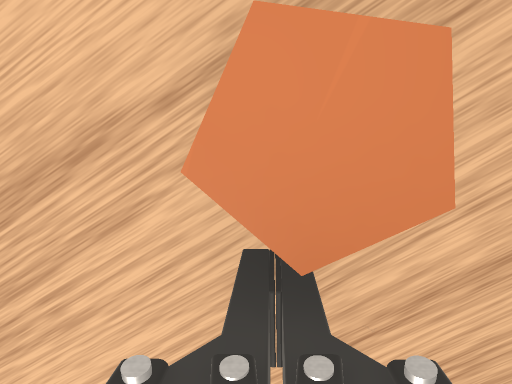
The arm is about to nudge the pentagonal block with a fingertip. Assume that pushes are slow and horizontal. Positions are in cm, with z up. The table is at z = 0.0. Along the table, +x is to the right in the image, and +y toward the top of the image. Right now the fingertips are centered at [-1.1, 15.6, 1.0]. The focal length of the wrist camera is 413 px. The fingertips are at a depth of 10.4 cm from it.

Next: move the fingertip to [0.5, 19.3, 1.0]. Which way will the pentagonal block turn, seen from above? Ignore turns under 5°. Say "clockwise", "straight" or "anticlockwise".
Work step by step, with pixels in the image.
The push goes from [275, 283] to [349, 140].
In the image, it goes mostly up.
The center of mass is at [314, 121]. Projected to the push's height, it's at [310, 113].
The push's line passes right of the center of mass.
Pushing up, right of the center of mass, turns it counterclockwise.
Answer: anticlockwise

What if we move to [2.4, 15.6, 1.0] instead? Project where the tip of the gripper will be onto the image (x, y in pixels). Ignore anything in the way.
[414, 286]

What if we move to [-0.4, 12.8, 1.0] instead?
[296, 369]

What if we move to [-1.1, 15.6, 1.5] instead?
[275, 295]
